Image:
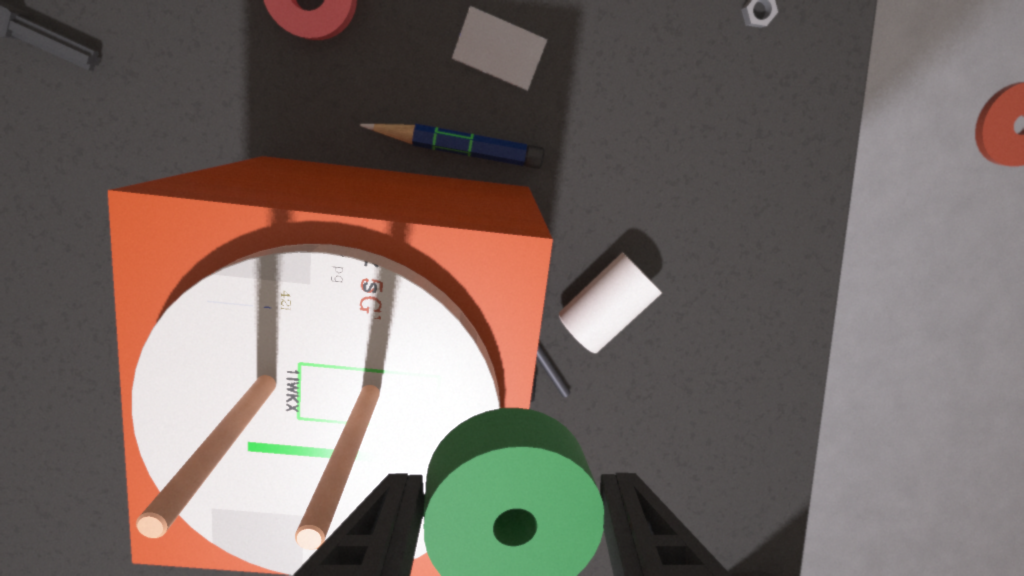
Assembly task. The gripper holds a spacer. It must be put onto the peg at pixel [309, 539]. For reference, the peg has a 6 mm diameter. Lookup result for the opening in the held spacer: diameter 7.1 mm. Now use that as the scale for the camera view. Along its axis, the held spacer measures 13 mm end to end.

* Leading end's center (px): (507, 479)
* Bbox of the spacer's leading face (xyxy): [425, 406, 586, 546]
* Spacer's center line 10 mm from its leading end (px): (513, 515)
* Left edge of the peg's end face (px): (296, 537)
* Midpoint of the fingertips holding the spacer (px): (512, 490)
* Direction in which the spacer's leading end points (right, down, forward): [-0.11, -0.29, 0.95]
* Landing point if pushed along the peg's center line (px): (505, 446)
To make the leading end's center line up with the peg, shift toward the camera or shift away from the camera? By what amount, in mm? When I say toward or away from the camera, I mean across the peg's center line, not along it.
Away, 29 mm
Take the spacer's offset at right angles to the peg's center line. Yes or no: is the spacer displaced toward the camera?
Yes
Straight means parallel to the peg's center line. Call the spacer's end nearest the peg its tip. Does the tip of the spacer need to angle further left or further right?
Further right
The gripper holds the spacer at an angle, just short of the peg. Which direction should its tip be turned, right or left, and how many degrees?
Right, 4 degrees
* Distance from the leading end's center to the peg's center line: 45 mm
